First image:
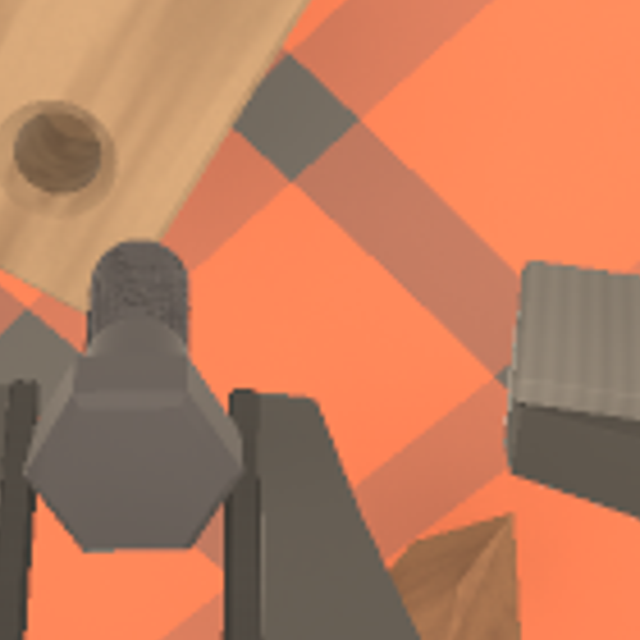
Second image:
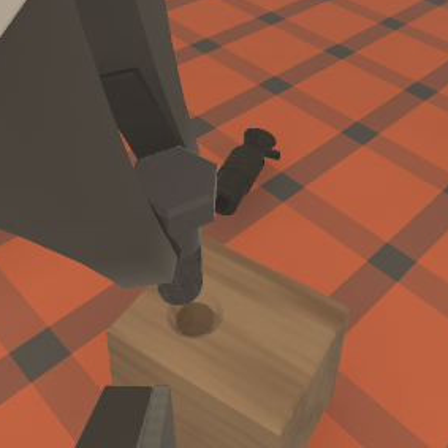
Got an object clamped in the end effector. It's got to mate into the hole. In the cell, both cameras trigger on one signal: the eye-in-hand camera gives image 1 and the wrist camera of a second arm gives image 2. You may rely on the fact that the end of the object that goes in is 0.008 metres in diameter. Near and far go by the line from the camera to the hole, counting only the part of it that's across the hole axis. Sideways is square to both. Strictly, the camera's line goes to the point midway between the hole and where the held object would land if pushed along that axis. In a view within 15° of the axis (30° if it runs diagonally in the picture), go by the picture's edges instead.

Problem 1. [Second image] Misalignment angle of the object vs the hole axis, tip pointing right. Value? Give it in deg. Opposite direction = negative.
1
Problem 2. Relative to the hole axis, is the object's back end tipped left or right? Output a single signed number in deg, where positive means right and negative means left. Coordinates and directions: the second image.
-1
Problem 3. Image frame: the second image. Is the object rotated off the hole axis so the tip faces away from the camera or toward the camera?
away
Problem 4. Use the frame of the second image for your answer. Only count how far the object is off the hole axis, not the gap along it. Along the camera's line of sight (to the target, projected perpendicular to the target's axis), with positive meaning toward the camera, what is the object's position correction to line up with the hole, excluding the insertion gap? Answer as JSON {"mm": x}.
{"mm": -10.9}
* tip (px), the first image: (140, 281)
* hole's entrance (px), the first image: (54, 160)
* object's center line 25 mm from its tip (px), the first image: (134, 447)
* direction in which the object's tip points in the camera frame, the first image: [0.02, -0.61, 0.79]
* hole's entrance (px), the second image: (195, 313)
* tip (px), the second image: (180, 286)
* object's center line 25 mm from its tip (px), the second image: (174, 194)
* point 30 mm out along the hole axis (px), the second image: (195, 209)
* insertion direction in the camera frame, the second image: [-0.07, 0.85, 0.52]
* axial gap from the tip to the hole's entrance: 22.1 mm
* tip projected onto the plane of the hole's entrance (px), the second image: (181, 362)
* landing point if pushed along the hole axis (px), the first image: (174, 178)
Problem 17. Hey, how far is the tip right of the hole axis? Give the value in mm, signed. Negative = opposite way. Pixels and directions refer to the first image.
10.9
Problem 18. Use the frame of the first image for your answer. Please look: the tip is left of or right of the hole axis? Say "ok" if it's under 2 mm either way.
right
